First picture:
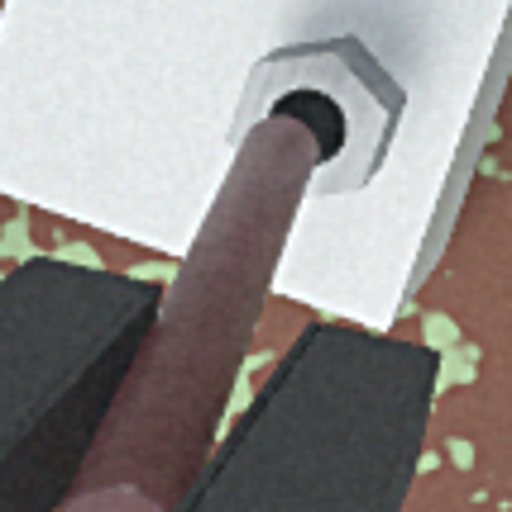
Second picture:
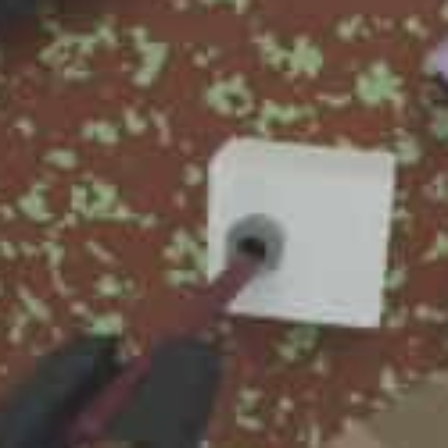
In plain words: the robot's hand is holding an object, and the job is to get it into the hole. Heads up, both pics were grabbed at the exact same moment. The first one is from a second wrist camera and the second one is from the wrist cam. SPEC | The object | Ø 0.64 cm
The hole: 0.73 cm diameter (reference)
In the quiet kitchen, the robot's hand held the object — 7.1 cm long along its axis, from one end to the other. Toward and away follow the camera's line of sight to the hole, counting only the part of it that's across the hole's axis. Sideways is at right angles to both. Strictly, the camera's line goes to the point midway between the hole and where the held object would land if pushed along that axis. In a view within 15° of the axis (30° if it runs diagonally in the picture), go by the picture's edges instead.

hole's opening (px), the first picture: (306, 127)
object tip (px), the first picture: (279, 151)
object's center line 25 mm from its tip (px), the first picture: (237, 250)
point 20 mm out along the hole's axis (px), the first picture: (237, 187)
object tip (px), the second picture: (244, 266)
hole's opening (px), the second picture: (252, 251)
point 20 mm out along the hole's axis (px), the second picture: (235, 286)
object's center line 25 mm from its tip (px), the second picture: (200, 314)
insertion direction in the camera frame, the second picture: [0.01, -0.29, 0.96]
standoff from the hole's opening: 8.9 mm
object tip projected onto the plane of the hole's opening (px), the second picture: (251, 251)
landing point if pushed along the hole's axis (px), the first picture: (307, 127)

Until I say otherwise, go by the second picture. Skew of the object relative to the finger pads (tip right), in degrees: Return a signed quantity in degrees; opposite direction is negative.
+10

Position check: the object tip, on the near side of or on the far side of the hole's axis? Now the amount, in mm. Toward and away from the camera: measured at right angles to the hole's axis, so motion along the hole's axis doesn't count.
0.1 mm to the far side

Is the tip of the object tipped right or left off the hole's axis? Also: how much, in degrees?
9 degrees right

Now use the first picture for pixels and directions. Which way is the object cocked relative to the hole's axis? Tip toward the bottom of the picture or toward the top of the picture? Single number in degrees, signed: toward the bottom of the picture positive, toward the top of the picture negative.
-3

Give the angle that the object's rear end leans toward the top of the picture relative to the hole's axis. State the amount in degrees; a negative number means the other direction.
-3
